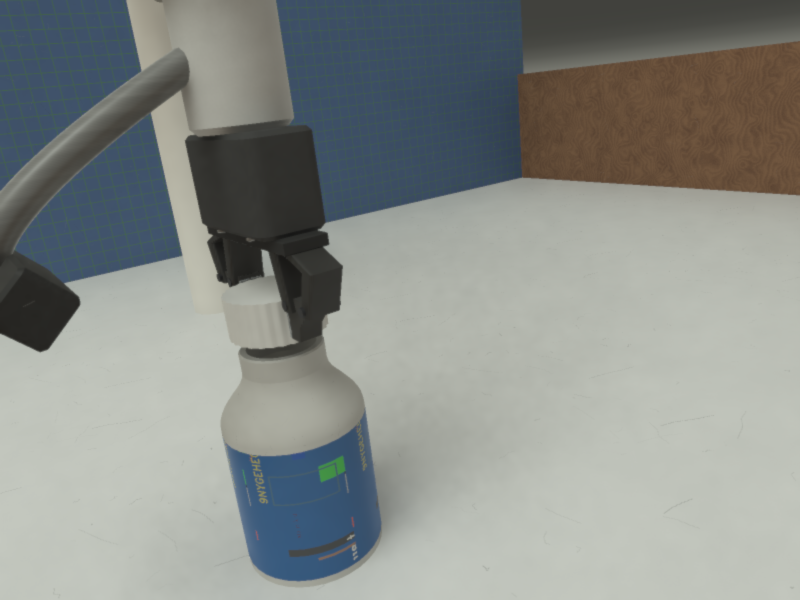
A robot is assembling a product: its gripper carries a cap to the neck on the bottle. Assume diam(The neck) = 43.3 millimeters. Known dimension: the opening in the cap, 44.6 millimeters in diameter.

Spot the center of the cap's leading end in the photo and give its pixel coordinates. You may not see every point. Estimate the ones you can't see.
x=279, y=329
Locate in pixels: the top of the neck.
x=281, y=343
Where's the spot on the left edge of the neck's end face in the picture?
x=239, y=351
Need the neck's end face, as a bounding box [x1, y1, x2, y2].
[239, 328, 322, 361]
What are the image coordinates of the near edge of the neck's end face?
x=284, y=359
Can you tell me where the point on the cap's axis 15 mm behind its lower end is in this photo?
x=274, y=300
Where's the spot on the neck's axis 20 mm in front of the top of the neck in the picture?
x=274, y=306
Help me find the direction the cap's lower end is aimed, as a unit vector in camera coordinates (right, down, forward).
[0.11, 0.94, 0.32]
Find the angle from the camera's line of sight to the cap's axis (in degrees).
70
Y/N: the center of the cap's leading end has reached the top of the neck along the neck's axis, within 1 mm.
No
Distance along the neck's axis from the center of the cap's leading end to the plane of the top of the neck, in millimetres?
8.1 mm
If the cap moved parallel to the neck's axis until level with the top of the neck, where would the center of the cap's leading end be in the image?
x=282, y=343
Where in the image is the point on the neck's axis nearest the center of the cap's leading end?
x=278, y=328
